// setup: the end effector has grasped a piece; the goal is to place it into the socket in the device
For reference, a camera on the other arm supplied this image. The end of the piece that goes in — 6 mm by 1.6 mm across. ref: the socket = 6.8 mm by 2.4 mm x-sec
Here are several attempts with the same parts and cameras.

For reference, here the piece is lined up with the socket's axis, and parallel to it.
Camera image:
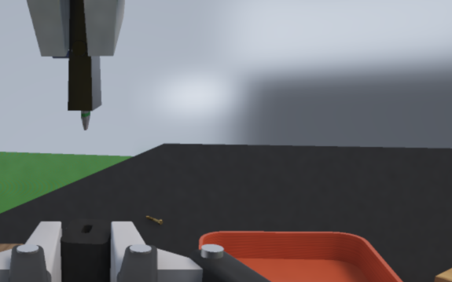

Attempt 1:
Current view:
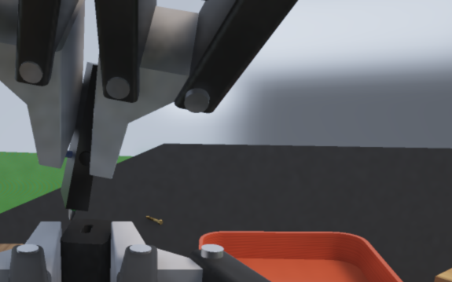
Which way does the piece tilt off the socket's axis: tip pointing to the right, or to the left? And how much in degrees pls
Left, 11°
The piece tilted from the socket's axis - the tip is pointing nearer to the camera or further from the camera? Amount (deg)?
Further, 2°
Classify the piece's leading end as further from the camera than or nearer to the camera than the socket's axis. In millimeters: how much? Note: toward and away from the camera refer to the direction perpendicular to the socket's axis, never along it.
Further, 2 mm
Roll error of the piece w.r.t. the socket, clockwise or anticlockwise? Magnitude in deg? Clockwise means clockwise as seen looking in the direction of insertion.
Anticlockwise, 18°
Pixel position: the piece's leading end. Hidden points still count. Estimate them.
x=70, y=218
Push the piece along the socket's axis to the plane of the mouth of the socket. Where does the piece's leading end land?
x=70, y=226
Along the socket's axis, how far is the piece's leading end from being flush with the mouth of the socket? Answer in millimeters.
2 mm

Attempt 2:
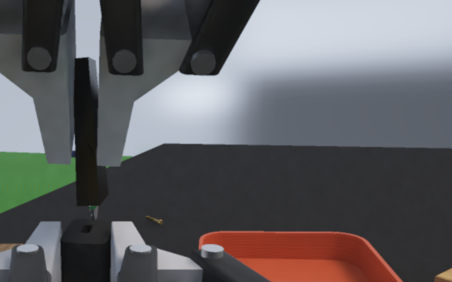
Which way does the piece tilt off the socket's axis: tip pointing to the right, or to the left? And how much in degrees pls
Right, 3°
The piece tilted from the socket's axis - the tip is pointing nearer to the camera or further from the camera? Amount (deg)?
Nearer, 5°
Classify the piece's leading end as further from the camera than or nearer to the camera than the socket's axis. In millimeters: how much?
Nearer, 1 mm
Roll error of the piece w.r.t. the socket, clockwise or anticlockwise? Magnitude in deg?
Clockwise, 1°
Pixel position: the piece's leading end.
x=94, y=219
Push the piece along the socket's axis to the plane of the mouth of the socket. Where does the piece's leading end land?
x=94, y=229
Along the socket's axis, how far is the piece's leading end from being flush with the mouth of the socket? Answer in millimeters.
3 mm

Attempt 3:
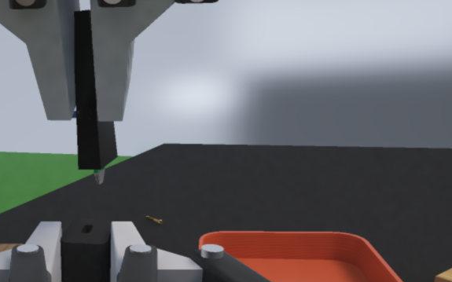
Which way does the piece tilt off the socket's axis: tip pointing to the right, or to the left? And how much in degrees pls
Right, 4°
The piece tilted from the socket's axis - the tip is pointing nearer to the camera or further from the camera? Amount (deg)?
Nearer, 1°
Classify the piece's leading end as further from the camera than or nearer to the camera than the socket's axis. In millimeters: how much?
Nearer, 1 mm
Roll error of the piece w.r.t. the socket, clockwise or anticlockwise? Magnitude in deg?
Clockwise, 9°
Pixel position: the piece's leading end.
x=100, y=183
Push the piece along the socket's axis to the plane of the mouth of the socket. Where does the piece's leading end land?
x=100, y=229
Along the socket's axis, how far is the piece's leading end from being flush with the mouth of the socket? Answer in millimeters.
13 mm

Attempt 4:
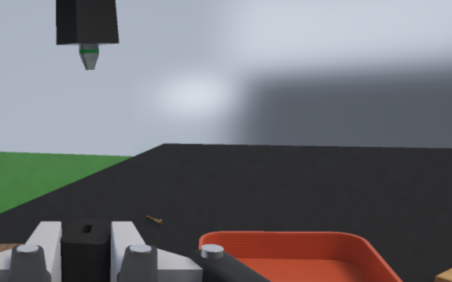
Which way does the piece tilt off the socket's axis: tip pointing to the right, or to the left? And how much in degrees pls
Right, 3°
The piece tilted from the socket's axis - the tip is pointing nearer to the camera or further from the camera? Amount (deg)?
Nearer, 1°
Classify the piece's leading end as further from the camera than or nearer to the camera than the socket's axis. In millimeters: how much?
Nearer, 8 mm
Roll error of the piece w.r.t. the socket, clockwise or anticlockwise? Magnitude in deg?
Clockwise, 29°
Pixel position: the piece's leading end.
x=90, y=69
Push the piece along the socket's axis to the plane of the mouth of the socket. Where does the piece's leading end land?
x=91, y=239
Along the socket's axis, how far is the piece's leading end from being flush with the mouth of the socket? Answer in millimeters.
42 mm

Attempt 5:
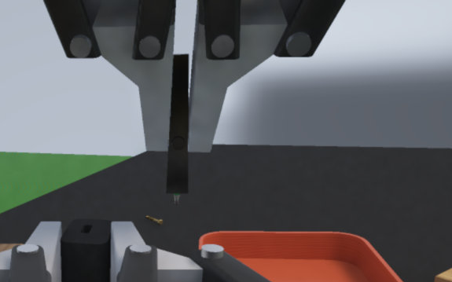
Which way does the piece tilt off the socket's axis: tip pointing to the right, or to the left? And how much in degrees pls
Right, 2°
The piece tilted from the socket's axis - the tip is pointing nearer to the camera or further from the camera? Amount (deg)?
Further, 1°
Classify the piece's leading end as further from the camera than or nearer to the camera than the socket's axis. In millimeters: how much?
Further, 12 mm
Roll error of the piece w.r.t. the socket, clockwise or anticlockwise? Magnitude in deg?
0°
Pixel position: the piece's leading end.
x=176, y=203
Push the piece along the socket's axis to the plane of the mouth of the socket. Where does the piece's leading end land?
x=175, y=216
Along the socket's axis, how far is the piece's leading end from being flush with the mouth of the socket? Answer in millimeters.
4 mm

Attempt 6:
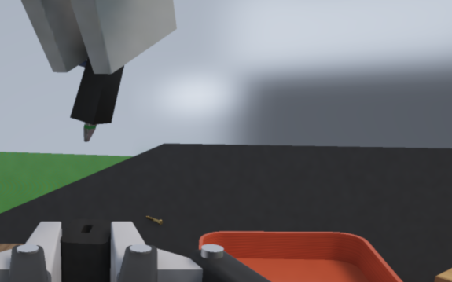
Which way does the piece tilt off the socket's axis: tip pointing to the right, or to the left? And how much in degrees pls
Left, 15°
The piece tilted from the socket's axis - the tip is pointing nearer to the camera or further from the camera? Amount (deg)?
0°
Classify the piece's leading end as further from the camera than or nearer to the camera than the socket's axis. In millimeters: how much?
Nearer, 1 mm
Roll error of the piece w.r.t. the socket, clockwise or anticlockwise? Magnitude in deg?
Clockwise, 11°
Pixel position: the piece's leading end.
x=86, y=141
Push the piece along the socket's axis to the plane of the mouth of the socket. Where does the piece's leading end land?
x=87, y=230
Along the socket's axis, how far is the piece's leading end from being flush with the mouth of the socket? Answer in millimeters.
24 mm

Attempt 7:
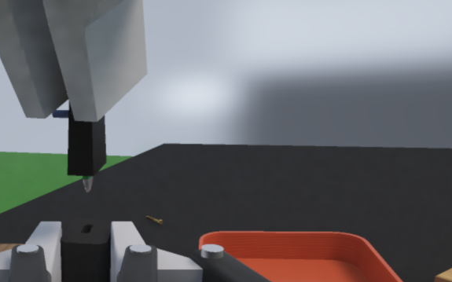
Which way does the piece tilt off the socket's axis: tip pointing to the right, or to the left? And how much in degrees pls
0°
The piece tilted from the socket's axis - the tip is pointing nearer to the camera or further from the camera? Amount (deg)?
0°
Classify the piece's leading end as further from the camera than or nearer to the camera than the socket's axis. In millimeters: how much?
Nearer, 12 mm
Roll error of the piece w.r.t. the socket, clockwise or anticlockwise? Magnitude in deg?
Clockwise, 4°
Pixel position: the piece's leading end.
x=88, y=190
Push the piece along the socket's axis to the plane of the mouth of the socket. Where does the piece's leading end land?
x=88, y=244
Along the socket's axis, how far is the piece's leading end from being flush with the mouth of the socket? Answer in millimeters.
14 mm
